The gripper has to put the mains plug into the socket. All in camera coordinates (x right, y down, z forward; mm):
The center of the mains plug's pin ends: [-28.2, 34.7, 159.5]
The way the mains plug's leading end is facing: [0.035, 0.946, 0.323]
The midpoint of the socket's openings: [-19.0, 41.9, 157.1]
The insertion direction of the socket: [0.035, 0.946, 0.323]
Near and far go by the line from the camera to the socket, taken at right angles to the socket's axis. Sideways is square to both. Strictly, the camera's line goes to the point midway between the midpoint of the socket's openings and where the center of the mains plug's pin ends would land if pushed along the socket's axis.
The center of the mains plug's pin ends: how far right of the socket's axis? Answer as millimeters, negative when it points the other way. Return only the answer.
-8
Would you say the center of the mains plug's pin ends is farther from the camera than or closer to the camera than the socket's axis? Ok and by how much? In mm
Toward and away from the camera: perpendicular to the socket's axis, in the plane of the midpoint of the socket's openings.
Farther, 6 mm
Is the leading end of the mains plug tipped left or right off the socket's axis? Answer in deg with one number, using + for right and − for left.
0
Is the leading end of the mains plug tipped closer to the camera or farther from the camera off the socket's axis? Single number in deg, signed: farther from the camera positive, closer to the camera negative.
0
